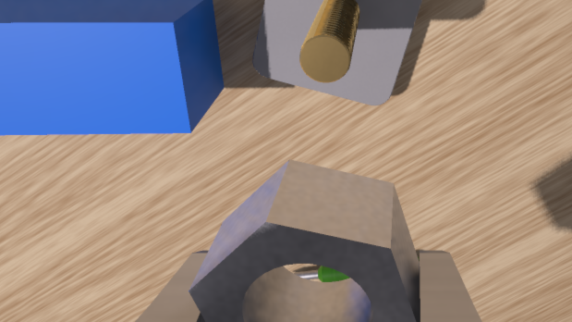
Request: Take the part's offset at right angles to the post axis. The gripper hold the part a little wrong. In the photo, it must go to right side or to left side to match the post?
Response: Left side
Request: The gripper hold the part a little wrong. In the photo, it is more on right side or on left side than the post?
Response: Right side
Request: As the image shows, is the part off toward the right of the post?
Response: Yes
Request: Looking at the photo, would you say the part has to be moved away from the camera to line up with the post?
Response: Yes
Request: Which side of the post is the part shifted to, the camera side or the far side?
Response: The camera side, 3.9 mm.
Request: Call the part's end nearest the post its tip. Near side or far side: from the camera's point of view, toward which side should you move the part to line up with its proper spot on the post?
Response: Far side
